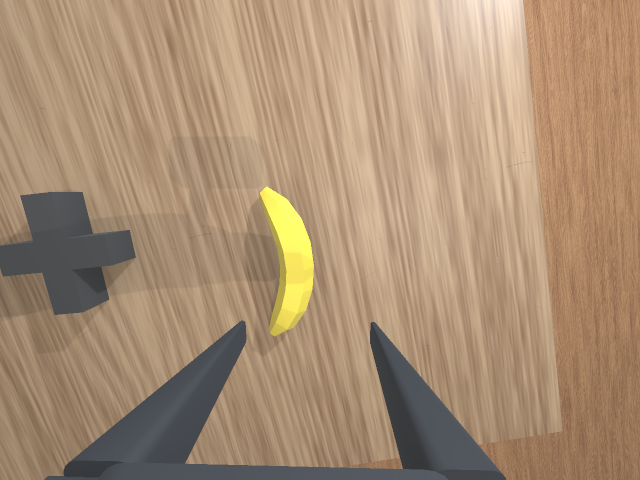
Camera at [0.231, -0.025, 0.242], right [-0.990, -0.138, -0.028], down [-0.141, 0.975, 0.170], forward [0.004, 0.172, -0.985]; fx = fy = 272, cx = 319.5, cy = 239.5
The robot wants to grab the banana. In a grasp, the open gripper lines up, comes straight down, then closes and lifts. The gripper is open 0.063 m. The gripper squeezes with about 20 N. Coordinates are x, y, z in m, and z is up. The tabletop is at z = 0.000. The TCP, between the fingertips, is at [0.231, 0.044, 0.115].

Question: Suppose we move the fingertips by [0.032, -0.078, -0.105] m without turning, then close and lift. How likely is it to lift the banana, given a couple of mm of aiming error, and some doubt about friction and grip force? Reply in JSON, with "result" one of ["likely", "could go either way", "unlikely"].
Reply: {"result": "unlikely"}

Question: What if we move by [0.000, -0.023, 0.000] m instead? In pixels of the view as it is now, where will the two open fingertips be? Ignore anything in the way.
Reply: [250, 288] and [378, 289]

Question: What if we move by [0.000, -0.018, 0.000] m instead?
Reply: [249, 298] and [376, 299]

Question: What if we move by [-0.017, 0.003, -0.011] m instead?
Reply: [282, 330] and [397, 331]

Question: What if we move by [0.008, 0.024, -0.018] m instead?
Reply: [238, 351] and [345, 352]
